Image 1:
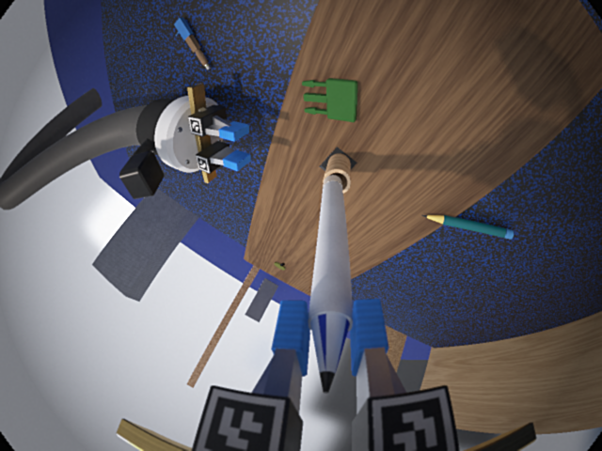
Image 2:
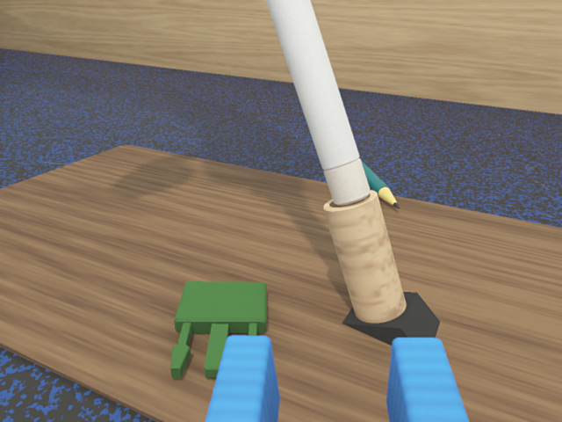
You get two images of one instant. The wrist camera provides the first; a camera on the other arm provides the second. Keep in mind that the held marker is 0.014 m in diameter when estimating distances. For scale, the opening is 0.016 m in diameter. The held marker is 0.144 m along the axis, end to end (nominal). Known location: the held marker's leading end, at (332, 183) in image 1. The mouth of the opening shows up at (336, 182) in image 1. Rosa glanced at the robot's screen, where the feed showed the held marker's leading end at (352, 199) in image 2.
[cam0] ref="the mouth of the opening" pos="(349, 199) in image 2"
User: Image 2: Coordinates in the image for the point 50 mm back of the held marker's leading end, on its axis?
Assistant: (309, 66)
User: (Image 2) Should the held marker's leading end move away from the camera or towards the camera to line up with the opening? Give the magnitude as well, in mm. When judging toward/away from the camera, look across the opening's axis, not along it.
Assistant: Away, 3.0 mm
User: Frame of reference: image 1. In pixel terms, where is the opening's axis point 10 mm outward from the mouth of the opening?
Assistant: (336, 187)
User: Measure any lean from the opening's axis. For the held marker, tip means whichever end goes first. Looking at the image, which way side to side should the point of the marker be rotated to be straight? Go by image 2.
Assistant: Left
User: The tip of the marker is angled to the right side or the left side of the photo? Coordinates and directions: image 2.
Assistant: It is angled to the right side.
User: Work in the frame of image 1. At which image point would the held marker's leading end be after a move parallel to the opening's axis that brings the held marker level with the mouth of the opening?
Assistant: (332, 183)
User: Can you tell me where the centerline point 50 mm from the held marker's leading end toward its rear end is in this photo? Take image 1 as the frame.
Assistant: (332, 213)
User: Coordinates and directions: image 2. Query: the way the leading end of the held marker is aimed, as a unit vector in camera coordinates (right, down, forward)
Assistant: [0.34, 0.92, 0.17]
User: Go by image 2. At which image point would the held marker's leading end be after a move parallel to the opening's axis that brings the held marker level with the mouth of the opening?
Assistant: (353, 200)
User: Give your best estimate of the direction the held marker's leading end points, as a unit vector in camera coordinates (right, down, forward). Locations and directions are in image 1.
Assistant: [0.12, -0.51, 0.85]
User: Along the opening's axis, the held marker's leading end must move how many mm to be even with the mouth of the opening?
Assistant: 0.5 mm
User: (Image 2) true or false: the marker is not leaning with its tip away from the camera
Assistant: true
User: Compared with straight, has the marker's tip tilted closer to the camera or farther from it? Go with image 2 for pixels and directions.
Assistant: Closer to the camera.
